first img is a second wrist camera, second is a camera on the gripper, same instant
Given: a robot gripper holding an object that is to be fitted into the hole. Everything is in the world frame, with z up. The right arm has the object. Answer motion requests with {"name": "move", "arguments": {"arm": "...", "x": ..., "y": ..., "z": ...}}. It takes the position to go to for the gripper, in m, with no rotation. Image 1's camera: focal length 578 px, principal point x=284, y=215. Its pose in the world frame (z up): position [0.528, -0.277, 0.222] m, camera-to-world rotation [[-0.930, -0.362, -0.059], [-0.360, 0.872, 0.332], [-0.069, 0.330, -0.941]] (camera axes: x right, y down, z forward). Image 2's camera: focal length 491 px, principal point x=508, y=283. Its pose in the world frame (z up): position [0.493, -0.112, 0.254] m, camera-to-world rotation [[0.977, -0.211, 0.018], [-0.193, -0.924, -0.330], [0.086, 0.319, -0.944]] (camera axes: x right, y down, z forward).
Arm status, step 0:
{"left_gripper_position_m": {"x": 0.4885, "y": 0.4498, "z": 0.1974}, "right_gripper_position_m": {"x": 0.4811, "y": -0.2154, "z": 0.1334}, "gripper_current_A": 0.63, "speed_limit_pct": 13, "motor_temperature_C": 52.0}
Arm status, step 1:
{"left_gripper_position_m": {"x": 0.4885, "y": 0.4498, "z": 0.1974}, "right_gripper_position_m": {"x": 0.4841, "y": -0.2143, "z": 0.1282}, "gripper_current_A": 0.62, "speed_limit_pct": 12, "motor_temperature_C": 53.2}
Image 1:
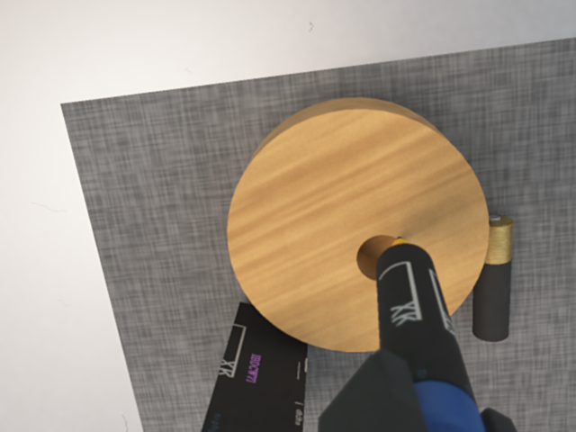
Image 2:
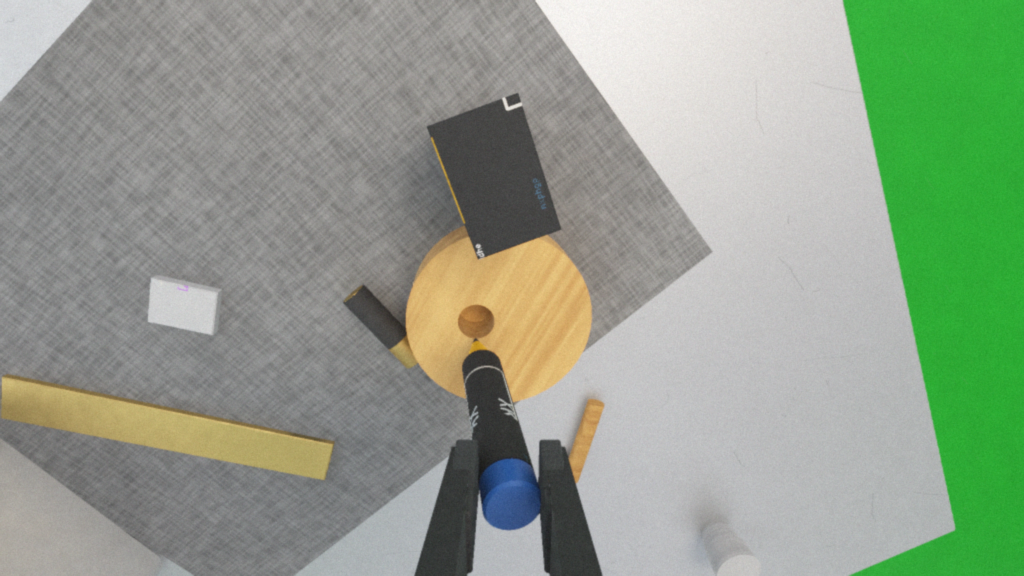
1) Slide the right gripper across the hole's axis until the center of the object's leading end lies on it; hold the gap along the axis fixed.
{"name": "move", "arguments": {"arm": "right", "x": 0.4865, "y": -0.2049, "z": 0.1282}}
